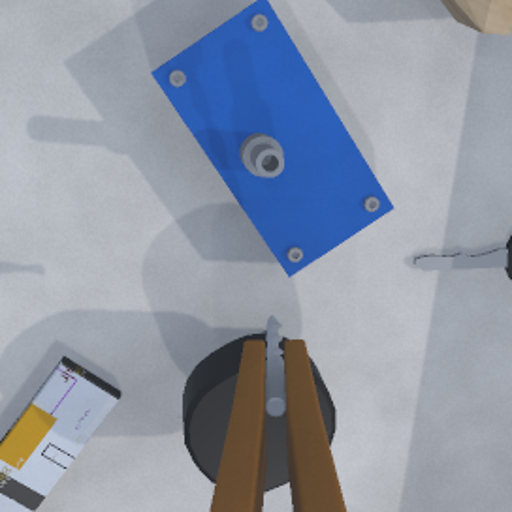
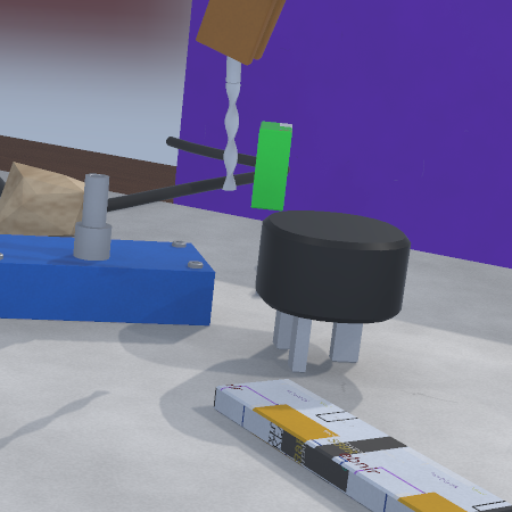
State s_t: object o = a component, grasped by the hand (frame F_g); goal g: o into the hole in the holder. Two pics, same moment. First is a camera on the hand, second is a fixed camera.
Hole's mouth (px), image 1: (270, 163)
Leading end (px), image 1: (274, 321)
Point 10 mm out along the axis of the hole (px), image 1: (275, 168)
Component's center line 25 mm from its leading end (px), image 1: (274, 351)
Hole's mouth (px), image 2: (97, 175)
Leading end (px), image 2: (229, 189)
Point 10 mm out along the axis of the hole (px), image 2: (99, 144)
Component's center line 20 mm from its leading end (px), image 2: (231, 125)
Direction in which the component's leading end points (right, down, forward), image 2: [-0.01, 0.92, 0.38]
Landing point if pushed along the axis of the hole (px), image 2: (228, 196)
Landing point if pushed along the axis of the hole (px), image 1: (273, 319)
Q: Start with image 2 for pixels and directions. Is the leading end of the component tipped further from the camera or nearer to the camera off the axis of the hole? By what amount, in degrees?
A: 6° further
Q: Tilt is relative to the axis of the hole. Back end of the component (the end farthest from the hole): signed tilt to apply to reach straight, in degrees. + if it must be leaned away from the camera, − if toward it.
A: 6°
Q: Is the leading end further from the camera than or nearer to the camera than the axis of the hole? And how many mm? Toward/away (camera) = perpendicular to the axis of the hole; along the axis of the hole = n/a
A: 16 mm nearer
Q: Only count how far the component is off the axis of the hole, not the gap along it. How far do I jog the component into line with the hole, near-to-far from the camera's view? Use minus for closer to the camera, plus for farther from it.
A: +16 mm
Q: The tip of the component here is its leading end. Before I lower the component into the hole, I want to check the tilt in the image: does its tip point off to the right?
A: Yes
